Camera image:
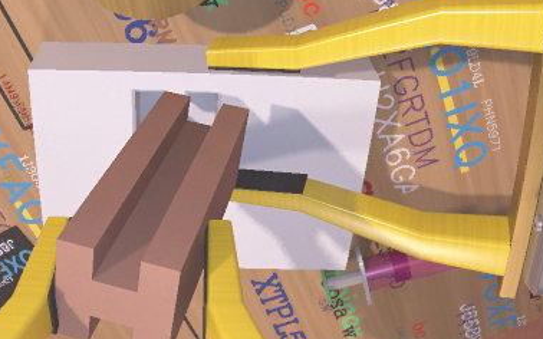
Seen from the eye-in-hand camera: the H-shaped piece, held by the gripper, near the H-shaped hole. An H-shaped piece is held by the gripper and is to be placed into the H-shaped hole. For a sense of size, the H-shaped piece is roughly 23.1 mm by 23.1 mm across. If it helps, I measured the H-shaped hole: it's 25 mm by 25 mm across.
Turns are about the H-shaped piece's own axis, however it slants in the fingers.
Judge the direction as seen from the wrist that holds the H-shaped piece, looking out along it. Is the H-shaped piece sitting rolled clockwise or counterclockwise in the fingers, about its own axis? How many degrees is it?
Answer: 7° clockwise

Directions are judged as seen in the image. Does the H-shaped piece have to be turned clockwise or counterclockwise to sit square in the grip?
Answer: Counterclockwise

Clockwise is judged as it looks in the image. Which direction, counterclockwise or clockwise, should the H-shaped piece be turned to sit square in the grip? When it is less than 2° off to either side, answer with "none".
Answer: Counterclockwise
